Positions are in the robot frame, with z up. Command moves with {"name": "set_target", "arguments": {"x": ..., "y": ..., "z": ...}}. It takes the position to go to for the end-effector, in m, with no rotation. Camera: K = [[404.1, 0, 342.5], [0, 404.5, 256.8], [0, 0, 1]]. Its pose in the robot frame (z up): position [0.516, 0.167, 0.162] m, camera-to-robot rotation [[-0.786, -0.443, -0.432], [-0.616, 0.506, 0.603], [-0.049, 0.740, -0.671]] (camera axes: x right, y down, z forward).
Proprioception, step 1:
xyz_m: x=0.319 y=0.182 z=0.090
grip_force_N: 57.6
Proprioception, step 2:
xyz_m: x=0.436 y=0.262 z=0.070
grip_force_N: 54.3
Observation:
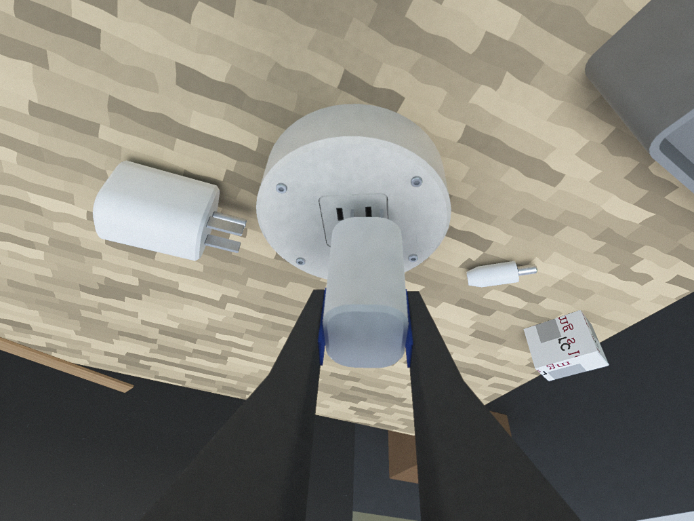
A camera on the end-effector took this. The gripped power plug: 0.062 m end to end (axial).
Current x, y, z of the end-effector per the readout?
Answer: x=0.436 y=0.262 z=0.070
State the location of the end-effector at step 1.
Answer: x=0.319 y=0.182 z=0.090
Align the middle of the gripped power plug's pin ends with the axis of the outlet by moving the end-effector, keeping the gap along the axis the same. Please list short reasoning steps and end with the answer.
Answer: Now at x=0.436 y=0.262 z=0.070
Move by x=0.004 y=0.003 z=0.000
x: 0.436 + 0.004 = 0.440
y: 0.262 + 0.003 = 0.265
z: 0.070 + 0.000 = 0.070
So: {"name": "set_target", "arguments": {"x": 0.440, "y": 0.265, "z": 0.070}}
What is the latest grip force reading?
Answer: 54.3 N
